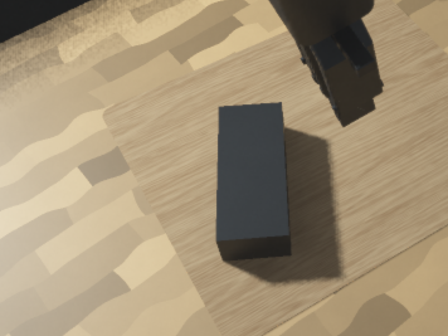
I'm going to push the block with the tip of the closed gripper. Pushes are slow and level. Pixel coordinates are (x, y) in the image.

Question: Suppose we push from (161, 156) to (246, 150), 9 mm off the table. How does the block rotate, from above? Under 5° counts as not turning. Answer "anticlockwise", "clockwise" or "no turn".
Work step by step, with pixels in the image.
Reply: In the image, it goes mostly right.
The center of mass is at (253, 177). Projected to the push's height, it's at (254, 182).
The push's line passes above the center of mass.
Pushing right, above the center of mass, turns it clockwise.
Answer: clockwise
